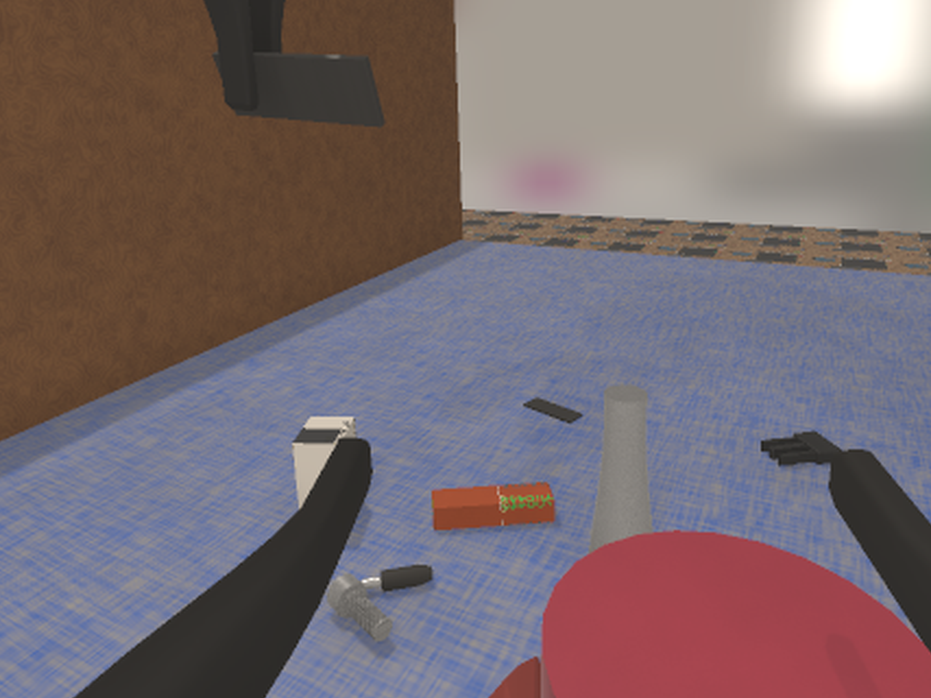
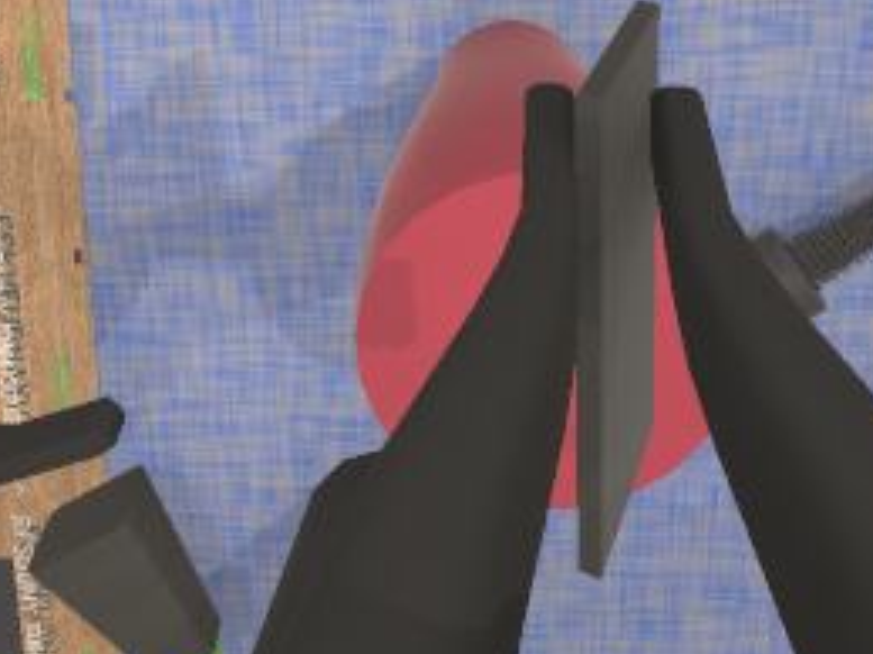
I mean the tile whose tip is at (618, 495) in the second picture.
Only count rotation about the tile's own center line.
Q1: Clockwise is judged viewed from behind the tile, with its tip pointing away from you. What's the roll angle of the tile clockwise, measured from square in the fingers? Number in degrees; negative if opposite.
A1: 20

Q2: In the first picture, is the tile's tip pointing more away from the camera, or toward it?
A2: toward
